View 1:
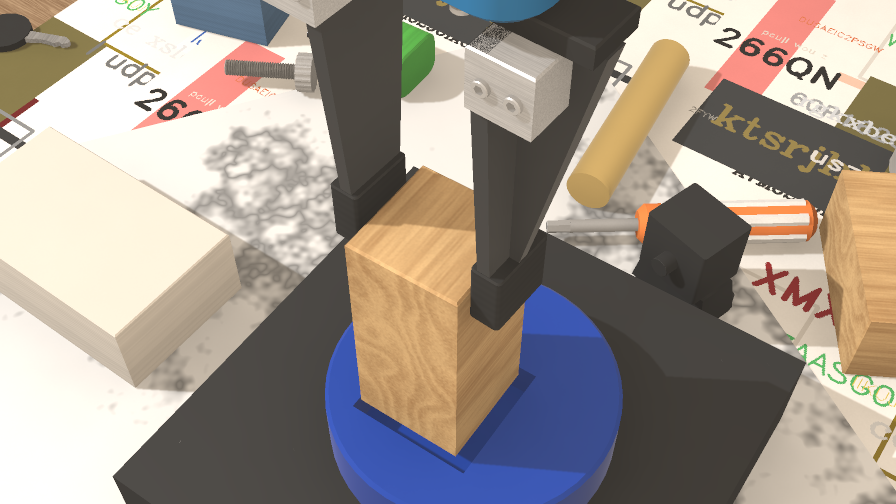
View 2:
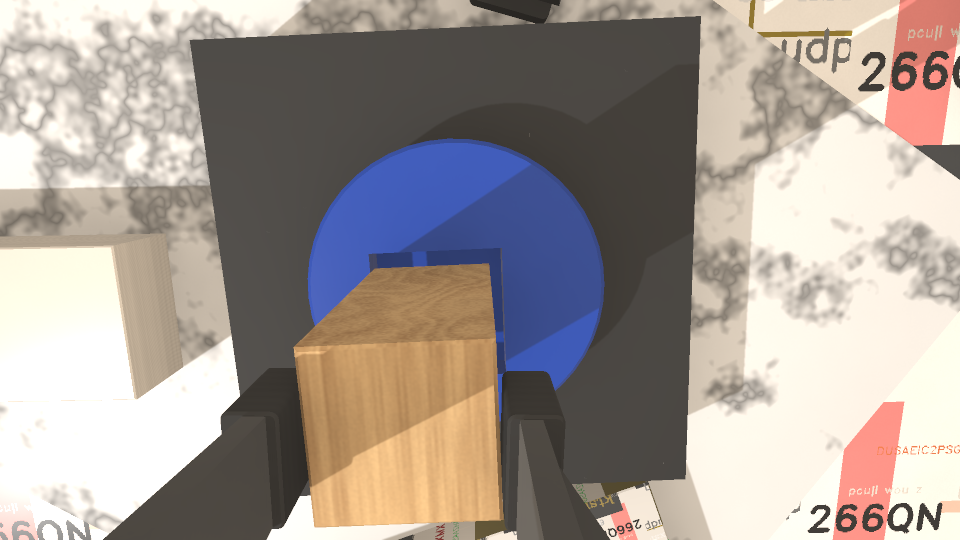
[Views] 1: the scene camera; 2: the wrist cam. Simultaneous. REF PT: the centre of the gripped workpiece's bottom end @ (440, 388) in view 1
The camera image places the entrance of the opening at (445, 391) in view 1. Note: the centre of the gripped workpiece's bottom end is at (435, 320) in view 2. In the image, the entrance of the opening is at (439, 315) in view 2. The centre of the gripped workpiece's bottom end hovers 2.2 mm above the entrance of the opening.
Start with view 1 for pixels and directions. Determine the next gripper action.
It's lined up and straight, so slide it straight in.
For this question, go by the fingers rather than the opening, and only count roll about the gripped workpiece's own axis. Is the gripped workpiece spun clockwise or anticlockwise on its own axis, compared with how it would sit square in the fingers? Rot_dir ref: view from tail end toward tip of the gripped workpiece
Anticlockwise
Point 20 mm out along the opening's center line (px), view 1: (445, 357)
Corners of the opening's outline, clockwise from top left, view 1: (429, 316), (536, 376), (463, 473), (352, 406)
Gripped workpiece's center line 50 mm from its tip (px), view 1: (439, 295)
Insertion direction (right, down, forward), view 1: [0.00, 0.63, 0.77]
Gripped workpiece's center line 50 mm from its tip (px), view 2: (418, 379)
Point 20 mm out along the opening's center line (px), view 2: (434, 333)
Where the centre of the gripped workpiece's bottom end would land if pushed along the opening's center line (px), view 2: (435, 318)
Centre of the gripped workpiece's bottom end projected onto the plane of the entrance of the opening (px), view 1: (440, 391)
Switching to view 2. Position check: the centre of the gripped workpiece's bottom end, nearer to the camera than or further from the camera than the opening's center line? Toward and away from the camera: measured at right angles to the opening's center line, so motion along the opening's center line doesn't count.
Further
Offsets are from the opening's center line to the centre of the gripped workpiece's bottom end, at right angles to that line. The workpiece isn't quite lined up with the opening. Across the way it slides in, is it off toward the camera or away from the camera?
away
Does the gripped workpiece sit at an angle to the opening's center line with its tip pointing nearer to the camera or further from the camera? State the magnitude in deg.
0 degrees
